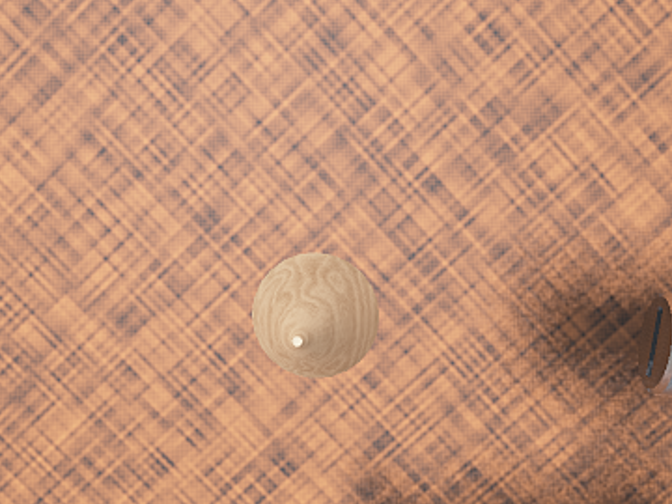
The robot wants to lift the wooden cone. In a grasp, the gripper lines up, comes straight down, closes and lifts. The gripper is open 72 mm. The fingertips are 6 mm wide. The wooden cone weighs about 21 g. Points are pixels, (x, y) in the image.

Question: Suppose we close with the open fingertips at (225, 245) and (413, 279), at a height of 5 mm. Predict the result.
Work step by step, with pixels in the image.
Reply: Way in: clear.
The fingers overlap it by 7 mm from their tips.
They only catch its edge, so the first finger pushes it aside.
Answer: A finger catches its edge, and pushes it aside.
